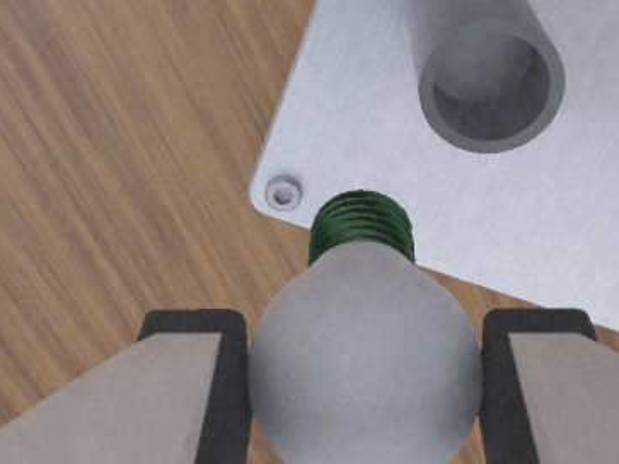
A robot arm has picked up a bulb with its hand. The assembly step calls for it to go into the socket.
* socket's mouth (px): [491, 88]
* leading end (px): [361, 232]
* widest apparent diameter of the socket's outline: 118 px
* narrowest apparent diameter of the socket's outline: 106 px
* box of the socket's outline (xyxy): [433, 33, 550, 140]
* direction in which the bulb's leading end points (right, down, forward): [0.05, -0.44, 0.90]
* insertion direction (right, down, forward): [0.06, -0.44, 0.90]
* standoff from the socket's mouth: 0.7 cm
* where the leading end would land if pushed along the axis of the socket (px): [360, 205]
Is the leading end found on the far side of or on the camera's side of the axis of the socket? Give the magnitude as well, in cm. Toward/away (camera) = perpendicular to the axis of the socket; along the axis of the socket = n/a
far side, 1.2 cm
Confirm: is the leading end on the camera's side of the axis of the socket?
no
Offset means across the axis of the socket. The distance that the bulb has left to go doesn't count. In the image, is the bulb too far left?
Yes
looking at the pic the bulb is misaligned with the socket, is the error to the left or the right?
to the left
